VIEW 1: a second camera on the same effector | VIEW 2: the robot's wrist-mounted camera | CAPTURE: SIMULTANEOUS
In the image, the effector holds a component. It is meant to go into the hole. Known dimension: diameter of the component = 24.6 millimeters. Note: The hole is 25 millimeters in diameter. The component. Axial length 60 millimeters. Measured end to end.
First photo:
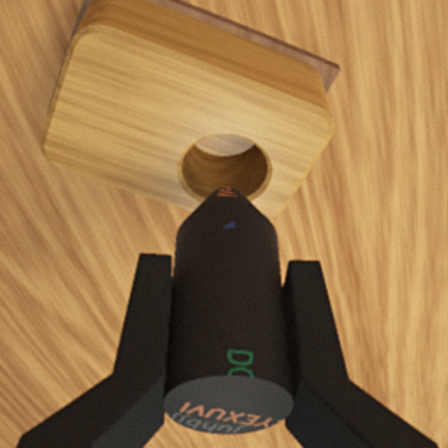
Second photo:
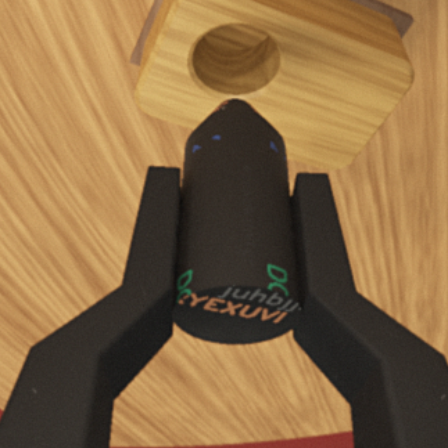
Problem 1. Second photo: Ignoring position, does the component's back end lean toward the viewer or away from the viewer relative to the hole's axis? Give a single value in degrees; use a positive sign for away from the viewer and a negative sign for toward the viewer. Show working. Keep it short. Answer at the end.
If it were straight, the component would be seen about 41° from end-on
It's seen about 41° from end-on
Its back end leans 41 - 41 = 0°
Answer: 0
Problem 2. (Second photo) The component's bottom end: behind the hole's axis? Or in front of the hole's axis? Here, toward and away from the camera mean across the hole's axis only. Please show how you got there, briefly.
The second photo: leading end at (234, 112), hole at (236, 63)
The first photo: leading end at (226, 201), hole at (224, 172)
Let g be the gap along the axis, d the offset away from the second photo's camera, and s the offset to the right in the second photo
s ≈ -0.5 mm
In the second photo it looks 12.7 mm out along the axis: 0.6 g + 0.8 d = 12.7
In the first photo it looks 7.6 mm out along the axis: 0.63 g - 0.78 d + 0.01 s = 7.6
Solving: g = 16.5 mm, d = 3.5 mm
Answer: behind
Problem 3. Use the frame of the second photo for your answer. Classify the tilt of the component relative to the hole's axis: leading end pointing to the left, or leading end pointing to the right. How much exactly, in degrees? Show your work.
Leading end at (234, 112)
50 mm back along its center line: (236, 275)
If it were straight, that would be at (236, 275)
The difference has a component of 0.0 px to the right
At about 5.01 px/mm, that's 0.0 / 5.01 = 0.0 mm
Its back end leans asin(0.0 / 50) = 0° that way
Answer: 0 deg
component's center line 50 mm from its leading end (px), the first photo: (227, 365)
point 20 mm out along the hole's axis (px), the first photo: (224, 220)
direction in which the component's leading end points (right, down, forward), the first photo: [-0.01, -0.57, 0.82]
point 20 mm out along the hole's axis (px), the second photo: (236, 110)
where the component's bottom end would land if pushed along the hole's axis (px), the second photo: (234, 73)
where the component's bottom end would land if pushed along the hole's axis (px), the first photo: (226, 162)
